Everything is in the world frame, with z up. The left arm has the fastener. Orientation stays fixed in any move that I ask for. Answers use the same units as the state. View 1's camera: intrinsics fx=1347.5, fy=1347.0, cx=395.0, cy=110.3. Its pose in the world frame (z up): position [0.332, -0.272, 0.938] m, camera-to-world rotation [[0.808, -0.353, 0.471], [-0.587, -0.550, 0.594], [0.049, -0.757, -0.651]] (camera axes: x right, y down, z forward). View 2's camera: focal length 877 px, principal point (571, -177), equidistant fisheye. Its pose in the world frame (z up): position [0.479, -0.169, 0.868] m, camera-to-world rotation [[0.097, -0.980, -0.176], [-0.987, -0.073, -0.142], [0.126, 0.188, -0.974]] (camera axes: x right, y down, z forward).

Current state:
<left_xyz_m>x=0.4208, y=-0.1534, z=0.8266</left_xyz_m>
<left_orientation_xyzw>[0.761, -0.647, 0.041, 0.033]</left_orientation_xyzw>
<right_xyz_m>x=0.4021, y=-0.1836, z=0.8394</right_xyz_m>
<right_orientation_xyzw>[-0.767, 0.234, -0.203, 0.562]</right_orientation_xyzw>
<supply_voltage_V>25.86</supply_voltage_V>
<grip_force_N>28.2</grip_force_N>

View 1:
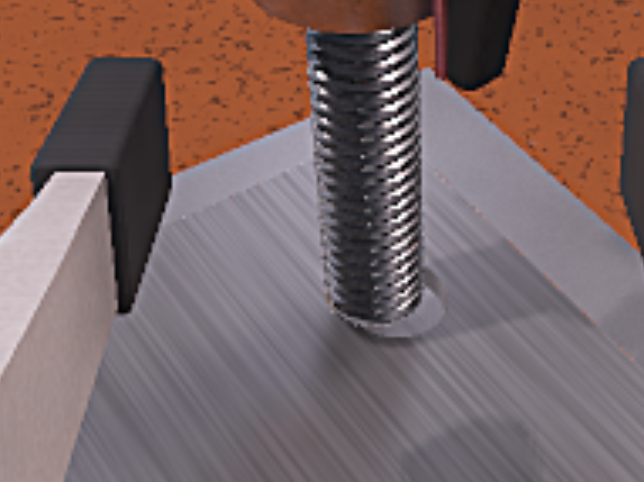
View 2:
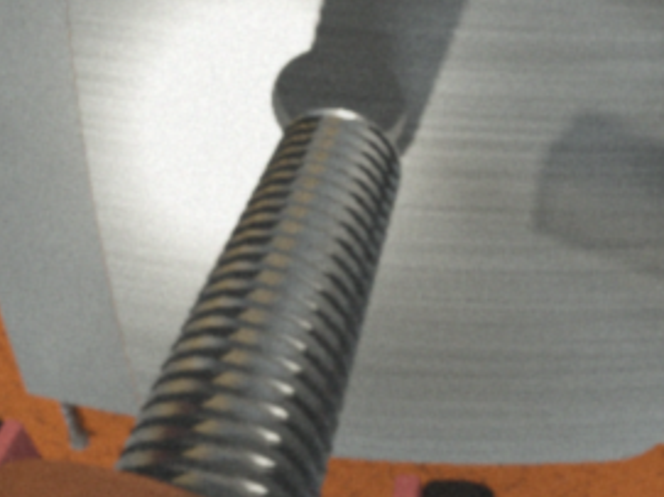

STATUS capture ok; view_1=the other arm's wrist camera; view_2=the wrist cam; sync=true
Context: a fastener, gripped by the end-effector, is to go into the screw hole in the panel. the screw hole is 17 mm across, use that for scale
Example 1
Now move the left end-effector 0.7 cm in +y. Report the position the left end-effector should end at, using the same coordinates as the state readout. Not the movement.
x=0.4208, y=-0.1464, z=0.8266
